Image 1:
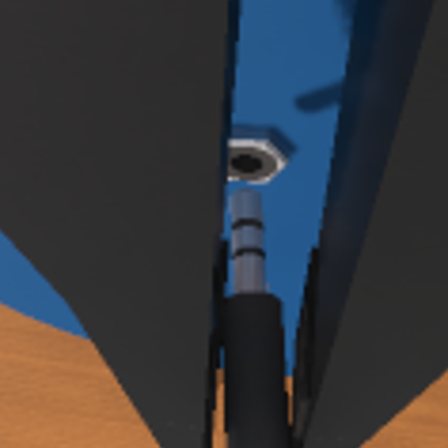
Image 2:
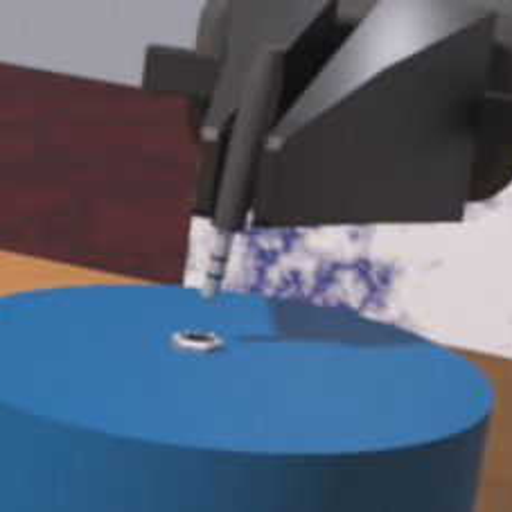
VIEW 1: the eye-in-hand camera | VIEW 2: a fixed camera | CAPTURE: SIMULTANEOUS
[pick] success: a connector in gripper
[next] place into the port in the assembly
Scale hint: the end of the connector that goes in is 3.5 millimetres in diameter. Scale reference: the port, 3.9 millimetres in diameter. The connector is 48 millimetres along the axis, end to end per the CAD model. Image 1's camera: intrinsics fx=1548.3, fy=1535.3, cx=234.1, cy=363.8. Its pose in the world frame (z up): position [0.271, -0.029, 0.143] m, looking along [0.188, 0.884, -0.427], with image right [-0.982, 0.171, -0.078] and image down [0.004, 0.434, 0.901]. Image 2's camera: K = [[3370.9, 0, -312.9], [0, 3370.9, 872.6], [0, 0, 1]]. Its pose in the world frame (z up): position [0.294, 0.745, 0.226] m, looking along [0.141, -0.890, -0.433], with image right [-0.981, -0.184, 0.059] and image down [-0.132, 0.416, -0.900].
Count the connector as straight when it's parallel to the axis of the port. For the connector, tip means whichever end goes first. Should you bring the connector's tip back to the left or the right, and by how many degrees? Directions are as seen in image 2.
The right, 7°
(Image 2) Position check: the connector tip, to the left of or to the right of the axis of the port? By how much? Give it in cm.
right, 0.12 cm
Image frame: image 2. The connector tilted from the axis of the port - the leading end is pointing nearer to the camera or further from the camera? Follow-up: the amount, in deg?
further, 1°
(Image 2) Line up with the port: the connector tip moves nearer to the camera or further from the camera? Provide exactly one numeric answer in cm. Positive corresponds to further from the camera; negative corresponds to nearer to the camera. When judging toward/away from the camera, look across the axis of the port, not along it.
-0.42
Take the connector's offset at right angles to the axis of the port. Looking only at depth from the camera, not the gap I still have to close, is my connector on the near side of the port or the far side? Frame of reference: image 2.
It's on the far side.
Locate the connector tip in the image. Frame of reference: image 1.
[245, 193]
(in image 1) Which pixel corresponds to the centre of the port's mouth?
[246, 163]
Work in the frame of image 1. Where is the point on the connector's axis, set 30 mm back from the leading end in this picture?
[258, 444]
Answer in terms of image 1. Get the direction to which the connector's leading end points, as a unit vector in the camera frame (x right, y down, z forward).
[-0.04, -0.90, 0.43]
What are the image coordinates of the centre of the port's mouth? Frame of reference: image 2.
[197, 337]
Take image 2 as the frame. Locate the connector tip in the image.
[209, 298]
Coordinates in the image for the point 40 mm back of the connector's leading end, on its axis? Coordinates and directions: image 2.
[261, 91]
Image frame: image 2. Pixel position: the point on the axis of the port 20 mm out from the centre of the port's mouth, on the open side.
[210, 234]
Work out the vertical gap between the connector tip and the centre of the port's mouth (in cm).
0.67 cm
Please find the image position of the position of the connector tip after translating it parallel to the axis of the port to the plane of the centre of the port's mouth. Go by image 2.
[204, 332]
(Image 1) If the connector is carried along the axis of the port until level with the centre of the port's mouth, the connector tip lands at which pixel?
[250, 142]
